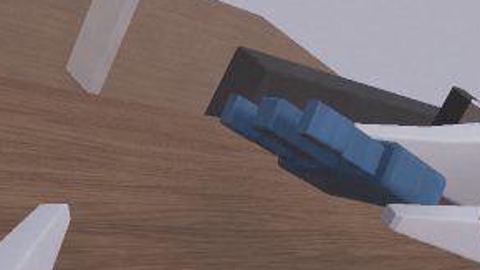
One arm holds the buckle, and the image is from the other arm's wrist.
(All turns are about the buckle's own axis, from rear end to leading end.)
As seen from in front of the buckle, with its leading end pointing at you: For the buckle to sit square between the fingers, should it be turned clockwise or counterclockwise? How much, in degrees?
clockwise, 26°
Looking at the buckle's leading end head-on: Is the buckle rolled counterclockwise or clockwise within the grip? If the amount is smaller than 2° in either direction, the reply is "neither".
counterclockwise
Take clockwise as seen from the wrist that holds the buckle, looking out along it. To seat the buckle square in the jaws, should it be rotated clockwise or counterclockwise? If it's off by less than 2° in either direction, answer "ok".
counterclockwise
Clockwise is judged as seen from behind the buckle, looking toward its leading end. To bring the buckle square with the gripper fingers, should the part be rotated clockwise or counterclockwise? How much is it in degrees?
counterclockwise, 26°
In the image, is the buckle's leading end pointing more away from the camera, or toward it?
toward
